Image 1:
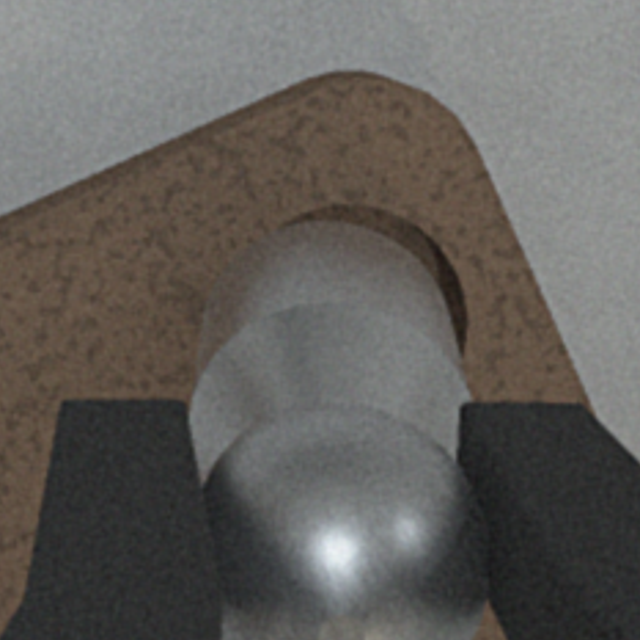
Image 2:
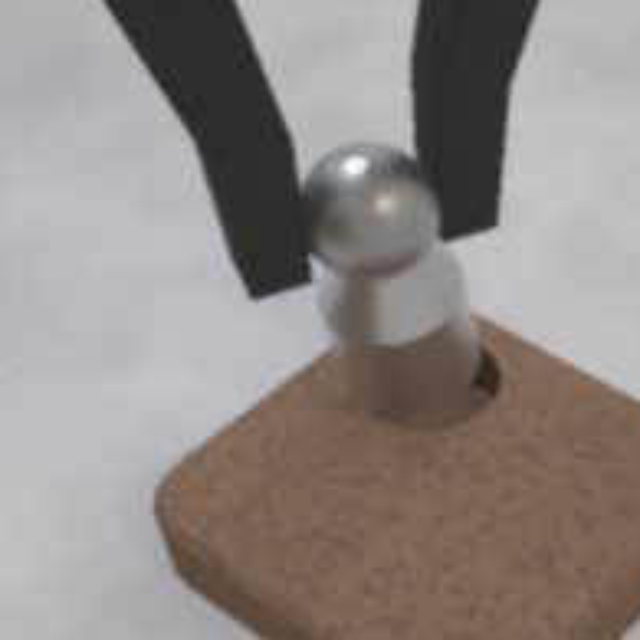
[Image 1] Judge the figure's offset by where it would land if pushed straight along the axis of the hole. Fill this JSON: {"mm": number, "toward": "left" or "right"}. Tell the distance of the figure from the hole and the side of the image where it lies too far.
{"mm": 3.1, "toward": "left"}
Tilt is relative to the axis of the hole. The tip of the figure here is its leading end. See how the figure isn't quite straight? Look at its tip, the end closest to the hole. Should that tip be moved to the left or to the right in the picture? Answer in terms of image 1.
Left
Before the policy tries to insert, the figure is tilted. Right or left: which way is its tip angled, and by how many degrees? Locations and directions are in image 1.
Right, 7 degrees
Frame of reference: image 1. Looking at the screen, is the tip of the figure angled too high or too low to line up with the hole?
Too high
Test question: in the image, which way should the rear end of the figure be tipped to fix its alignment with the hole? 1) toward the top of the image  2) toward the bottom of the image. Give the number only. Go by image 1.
1
